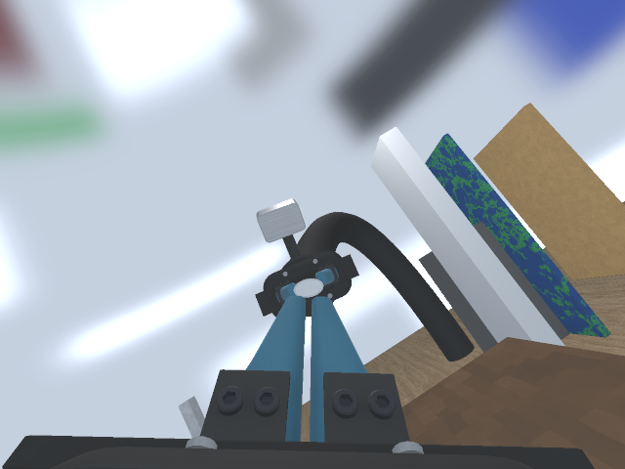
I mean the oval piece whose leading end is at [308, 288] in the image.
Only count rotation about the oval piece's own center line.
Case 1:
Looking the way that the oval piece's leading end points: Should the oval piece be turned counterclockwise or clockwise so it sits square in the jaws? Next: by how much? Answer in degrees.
clockwise, 11°
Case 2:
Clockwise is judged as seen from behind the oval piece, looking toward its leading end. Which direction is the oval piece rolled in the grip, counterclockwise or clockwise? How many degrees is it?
counterclockwise, 11°
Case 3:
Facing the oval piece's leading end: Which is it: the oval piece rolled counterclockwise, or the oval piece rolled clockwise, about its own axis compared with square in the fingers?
clockwise
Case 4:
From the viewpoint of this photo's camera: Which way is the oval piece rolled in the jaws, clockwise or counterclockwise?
clockwise
